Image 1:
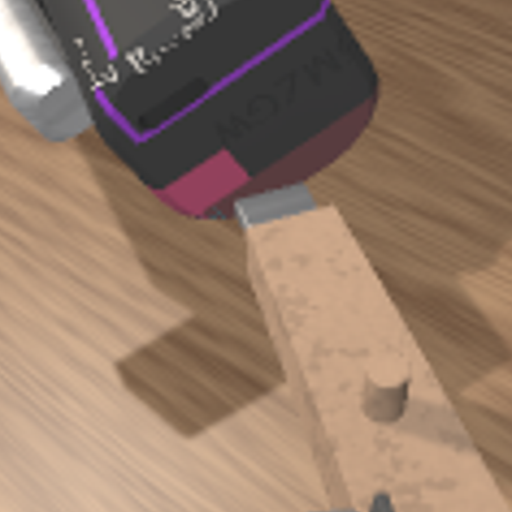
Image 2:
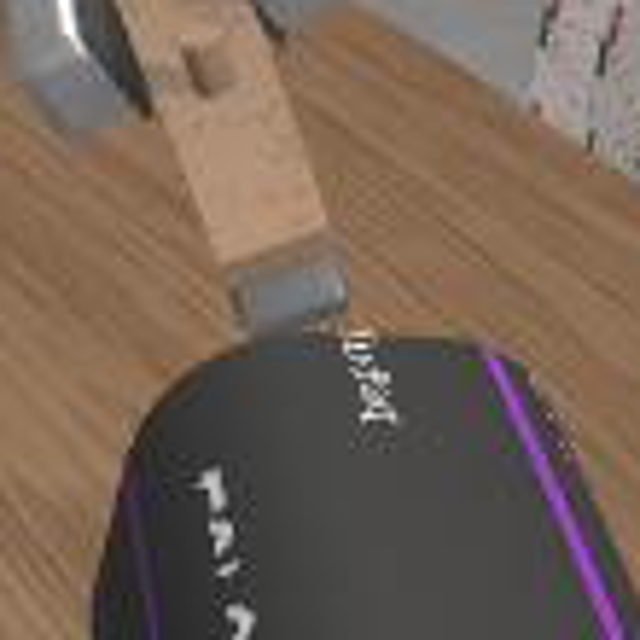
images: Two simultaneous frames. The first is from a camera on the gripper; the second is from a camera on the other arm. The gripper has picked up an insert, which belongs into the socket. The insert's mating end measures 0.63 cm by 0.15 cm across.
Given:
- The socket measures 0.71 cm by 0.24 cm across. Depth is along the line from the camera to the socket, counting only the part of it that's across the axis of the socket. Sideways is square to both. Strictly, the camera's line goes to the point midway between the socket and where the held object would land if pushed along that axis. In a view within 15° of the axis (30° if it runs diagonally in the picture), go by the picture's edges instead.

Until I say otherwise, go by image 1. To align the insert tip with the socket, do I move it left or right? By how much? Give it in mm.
4 mm left
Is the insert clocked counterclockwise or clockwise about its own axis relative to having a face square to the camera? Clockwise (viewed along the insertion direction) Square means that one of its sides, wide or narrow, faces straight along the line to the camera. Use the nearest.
Clockwise
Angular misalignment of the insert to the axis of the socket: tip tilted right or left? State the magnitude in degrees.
0 degrees
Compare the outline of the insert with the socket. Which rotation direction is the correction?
Counterclockwise
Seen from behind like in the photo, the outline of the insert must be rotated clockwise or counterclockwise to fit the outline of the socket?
counterclockwise
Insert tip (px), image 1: (269, 197)
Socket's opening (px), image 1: (173, 105)
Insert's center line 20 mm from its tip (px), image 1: (358, 383)
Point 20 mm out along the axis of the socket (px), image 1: (248, 265)
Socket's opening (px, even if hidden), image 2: (421, 439)
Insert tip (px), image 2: (300, 322)
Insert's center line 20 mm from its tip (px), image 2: (239, 151)
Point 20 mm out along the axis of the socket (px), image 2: (338, 237)
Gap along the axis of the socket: 13 mm
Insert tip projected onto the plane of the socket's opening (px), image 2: (350, 468)
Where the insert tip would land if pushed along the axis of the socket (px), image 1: (217, 95)
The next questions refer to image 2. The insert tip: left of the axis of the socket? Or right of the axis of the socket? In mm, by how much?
4 mm left
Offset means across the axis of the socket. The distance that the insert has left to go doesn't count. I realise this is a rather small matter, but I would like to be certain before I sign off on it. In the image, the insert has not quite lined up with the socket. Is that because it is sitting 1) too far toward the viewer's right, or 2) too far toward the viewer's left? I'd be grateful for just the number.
2
